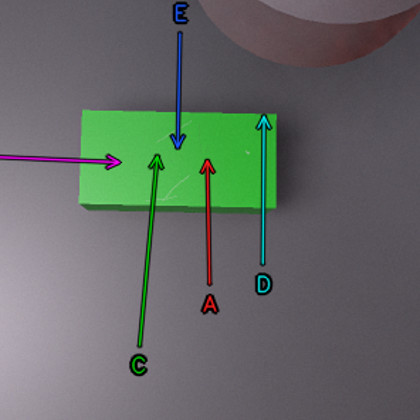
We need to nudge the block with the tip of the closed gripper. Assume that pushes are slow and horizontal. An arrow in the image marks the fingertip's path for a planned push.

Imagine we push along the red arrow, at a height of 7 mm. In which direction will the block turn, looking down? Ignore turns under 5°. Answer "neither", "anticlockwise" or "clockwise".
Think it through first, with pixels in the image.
The push goes from (209, 284) to (207, 160).
In the image, it goes mostly up.
The center of mass is at (177, 164).
The push's line passes right of the center of mass.
Pushing up, right of the center of mass, turns it counterclockwise.
Answer: anticlockwise
